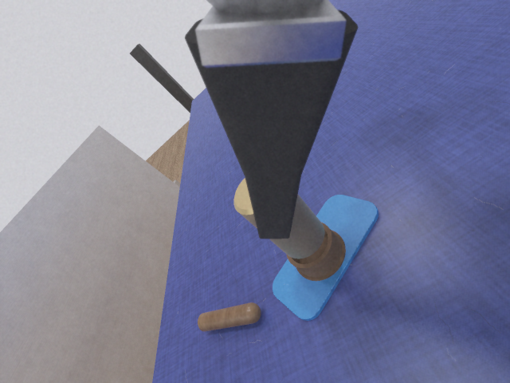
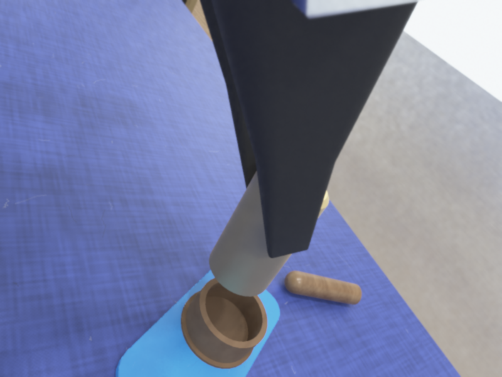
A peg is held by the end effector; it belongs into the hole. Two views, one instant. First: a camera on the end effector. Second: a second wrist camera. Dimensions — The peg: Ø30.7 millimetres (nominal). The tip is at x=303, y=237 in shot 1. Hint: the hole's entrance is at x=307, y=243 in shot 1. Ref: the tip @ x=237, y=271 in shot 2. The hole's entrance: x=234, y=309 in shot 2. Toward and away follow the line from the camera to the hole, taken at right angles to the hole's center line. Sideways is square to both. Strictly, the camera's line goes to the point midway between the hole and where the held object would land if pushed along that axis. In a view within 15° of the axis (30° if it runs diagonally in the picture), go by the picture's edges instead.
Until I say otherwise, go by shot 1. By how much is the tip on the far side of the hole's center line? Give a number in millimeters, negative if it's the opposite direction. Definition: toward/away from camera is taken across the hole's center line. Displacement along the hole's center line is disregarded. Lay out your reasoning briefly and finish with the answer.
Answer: Shot 1: tip at x=303, y=237, hole at x=307, y=243
Shot 2: tip at x=237, y=271, hole at x=234, y=309
Let g be the gap along the axis, d the offset away from shot 1's camera, and s the offset downward in shot 1
s ≈ -0.8 mm
In shot 1 it looks 4.3 mm out along the axis: 0.68 g + 0.73 d = 4.3
In shot 2 it looks -11.1 mm across the axis (right is positive): 0.99 d + 0.14 s = -11.1
Solving: g = 18.2 mm, d = -11.1 mm
Answer: -11.1

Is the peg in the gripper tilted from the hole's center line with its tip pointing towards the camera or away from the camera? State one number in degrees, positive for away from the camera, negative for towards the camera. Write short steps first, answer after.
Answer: Tip at x=303, y=237
10 mm back along its center line: x=296, y=230
If it were straight, that would be at x=295, y=230
The difference has a component of 1.1 px towards the camera
At about 1.12 px/mm, that's 1.1 / 1.12 = 1.0 mm
Its rear end leans asin(1.0 / 10) = 6° that way, so its tip points away from the camera
Answer: 6
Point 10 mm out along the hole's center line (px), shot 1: x=300, y=236
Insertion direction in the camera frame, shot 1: [0.62, 0.59, 0.52]
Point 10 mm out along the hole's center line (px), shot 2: x=245, y=298
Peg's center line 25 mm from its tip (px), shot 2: x=261, y=234
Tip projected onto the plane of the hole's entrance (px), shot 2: x=219, y=292
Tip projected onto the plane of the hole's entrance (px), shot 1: x=317, y=250
